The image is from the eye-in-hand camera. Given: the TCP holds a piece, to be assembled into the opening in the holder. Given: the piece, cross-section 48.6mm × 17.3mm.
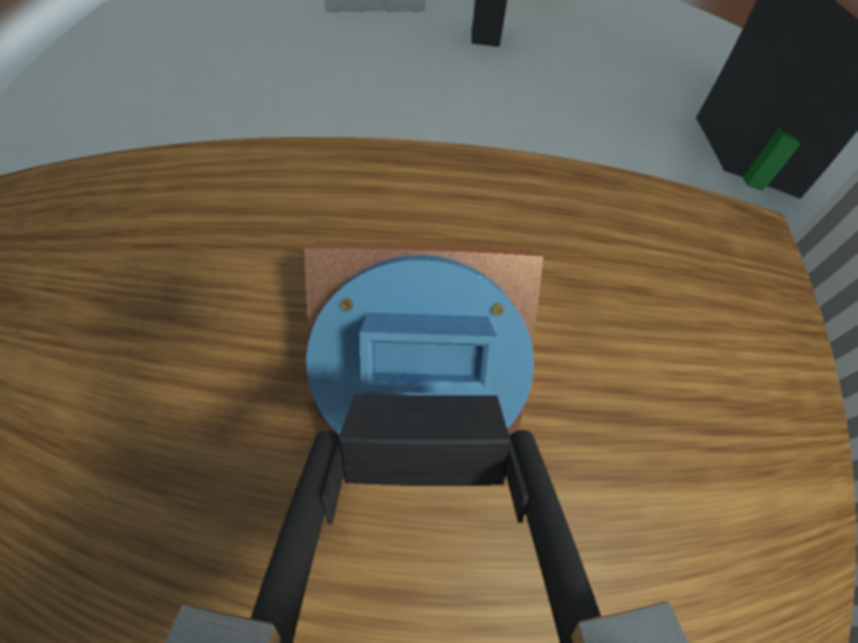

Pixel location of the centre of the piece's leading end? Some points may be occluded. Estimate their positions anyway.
(426, 415)

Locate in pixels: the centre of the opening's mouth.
(427, 364)

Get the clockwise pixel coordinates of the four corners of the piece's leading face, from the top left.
(358, 394), (494, 396), (491, 433), (361, 432)

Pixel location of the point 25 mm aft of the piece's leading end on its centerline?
(424, 458)

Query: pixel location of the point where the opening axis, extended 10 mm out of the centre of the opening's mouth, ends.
(427, 374)

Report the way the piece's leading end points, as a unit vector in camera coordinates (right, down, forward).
[0.01, -0.31, 0.95]

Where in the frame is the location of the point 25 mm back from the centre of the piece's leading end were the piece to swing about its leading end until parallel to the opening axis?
(426, 459)

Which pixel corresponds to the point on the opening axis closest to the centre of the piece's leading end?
(428, 418)

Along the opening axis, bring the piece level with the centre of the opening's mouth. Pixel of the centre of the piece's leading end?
(425, 362)

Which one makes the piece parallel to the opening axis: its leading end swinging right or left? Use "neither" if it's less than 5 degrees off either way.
neither

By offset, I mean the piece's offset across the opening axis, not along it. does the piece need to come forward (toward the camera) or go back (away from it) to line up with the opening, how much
back, 1.2 mm

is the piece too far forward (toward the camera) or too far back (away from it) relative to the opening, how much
too far forward, 1.2 mm

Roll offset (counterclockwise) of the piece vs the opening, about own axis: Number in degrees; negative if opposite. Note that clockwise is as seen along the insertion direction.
2

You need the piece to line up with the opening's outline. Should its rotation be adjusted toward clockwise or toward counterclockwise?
It should be adjusted toward clockwise.

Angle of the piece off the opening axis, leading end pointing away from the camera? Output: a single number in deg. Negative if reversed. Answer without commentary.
1
